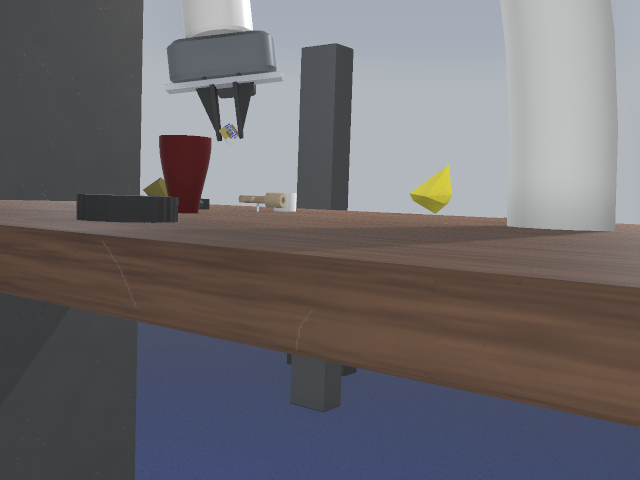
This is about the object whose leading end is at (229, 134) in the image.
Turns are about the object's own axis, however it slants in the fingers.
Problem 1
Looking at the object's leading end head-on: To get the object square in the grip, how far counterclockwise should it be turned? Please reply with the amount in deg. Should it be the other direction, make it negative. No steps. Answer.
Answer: -29
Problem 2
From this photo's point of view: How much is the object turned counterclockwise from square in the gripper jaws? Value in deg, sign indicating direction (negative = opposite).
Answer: +29
